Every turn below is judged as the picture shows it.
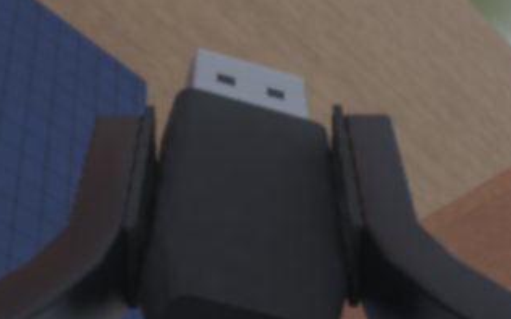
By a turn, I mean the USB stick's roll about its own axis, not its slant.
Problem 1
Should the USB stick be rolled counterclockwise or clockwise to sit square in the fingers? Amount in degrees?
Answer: 17.7° counterclockwise
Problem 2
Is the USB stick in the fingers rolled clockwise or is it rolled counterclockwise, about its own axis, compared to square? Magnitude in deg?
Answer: 17.7° clockwise
